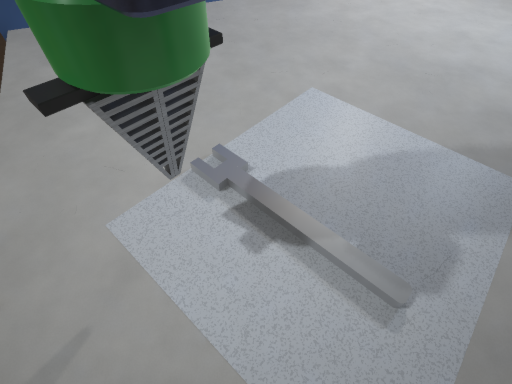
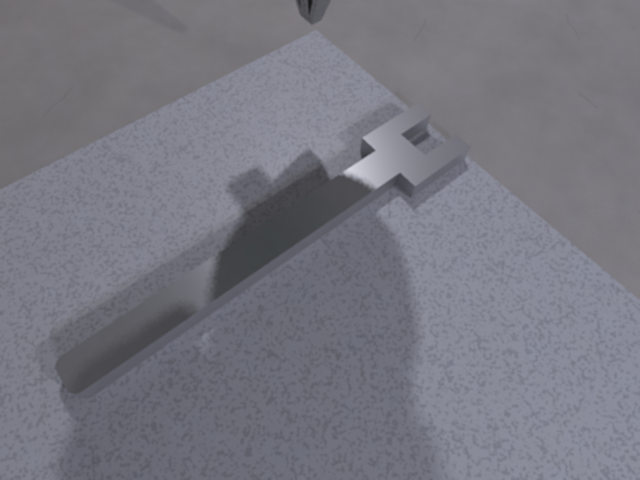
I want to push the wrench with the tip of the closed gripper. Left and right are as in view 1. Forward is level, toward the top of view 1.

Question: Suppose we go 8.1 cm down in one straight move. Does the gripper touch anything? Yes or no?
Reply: Yes
